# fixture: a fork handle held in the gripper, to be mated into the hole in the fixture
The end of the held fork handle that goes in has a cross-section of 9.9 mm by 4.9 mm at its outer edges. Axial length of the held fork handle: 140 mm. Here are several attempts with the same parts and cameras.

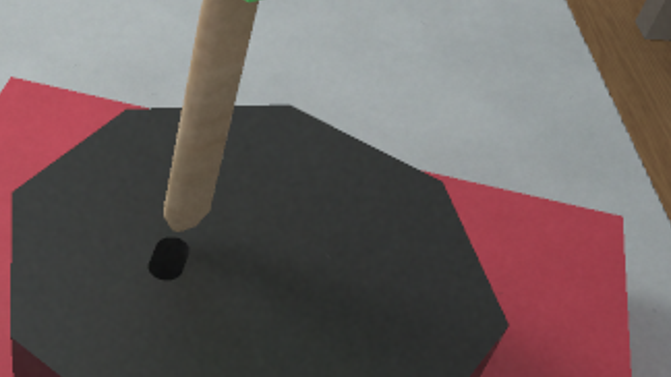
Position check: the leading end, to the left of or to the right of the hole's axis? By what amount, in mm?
2 mm right
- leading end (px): [183, 224]

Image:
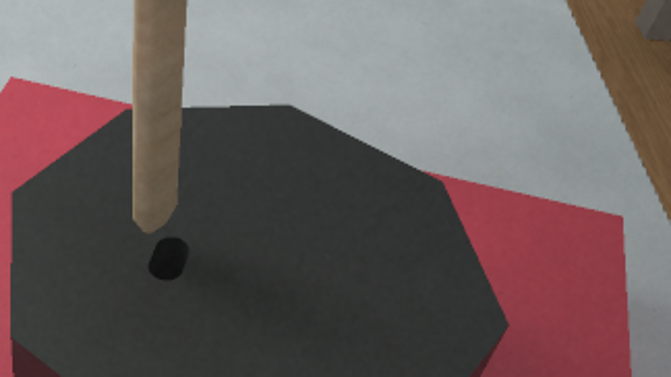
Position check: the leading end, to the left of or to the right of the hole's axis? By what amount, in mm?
4 mm left
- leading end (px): [154, 223]

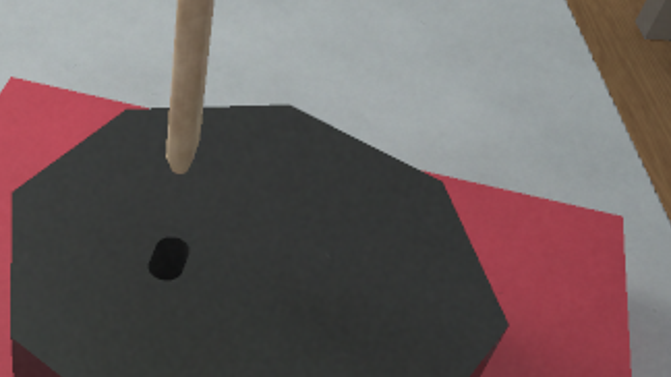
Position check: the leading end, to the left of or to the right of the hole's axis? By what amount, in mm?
0 mm
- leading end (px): [181, 162]

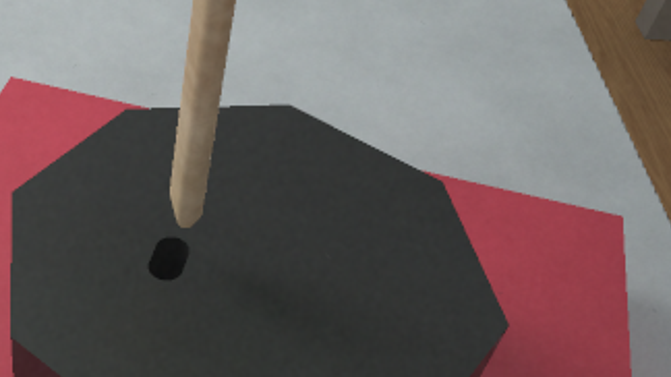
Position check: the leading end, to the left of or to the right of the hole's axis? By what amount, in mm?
2 mm right
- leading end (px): [183, 217]

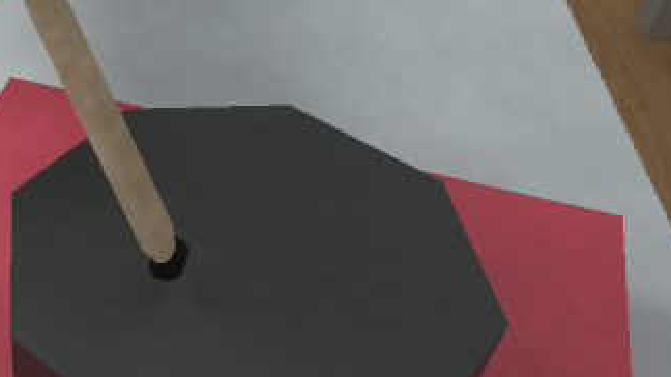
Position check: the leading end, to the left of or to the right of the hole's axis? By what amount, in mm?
1 mm left
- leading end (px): [165, 254]

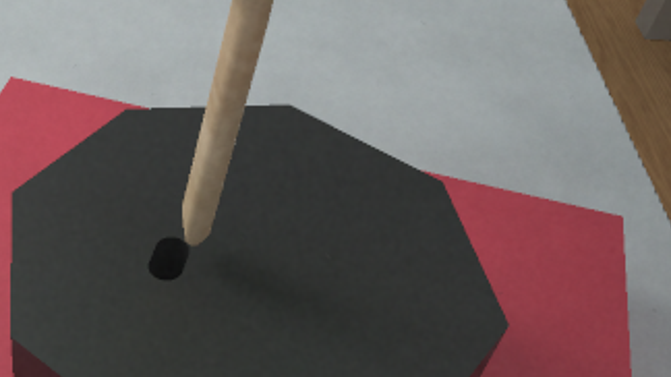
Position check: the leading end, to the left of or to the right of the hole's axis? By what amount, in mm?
4 mm right
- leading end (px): [192, 234]

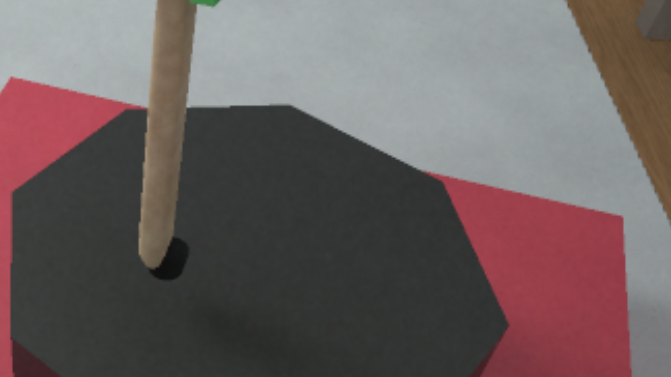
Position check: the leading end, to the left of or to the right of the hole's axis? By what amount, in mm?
3 mm left
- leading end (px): [154, 256]

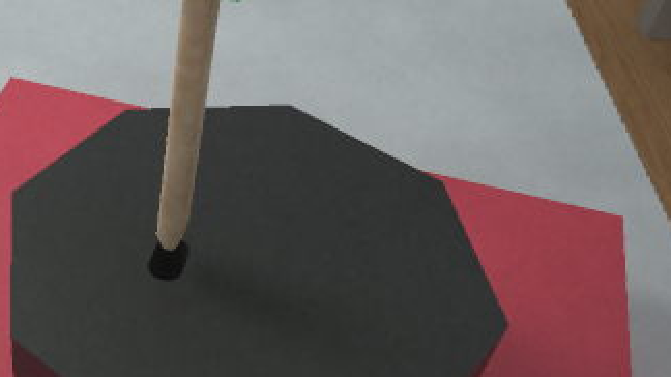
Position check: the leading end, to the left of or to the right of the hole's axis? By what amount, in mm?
0 mm
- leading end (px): [171, 239]
